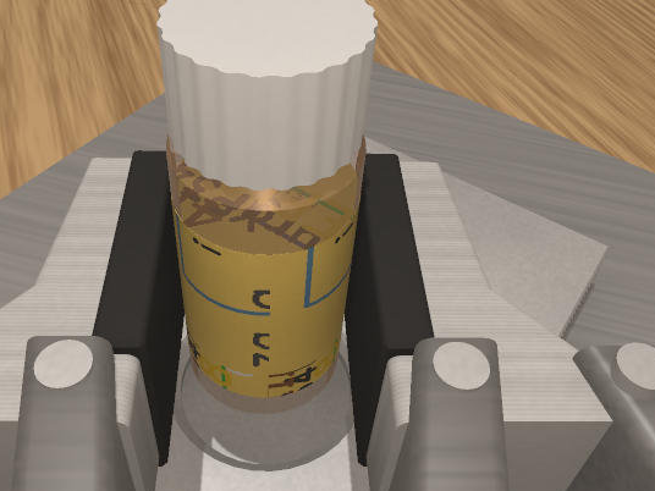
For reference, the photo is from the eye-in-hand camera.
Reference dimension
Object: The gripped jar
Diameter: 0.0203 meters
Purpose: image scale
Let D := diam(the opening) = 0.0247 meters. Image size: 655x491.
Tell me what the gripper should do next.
It's lined up and straight, so slide it straight in.
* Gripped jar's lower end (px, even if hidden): (264, 355)
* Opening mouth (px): (266, 377)
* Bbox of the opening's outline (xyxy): [180, 308, 351, 458]
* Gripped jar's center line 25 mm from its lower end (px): (265, 230)
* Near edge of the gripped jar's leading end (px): (263, 407)
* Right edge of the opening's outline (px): (352, 377)
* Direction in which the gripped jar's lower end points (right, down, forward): [-0.03, 0.72, 0.70]
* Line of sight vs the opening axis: 33 degrees
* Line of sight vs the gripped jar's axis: 34 degrees
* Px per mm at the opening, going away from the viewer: 6.0
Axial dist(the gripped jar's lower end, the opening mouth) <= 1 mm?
No
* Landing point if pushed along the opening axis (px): (264, 374)
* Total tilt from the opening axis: 0 degrees
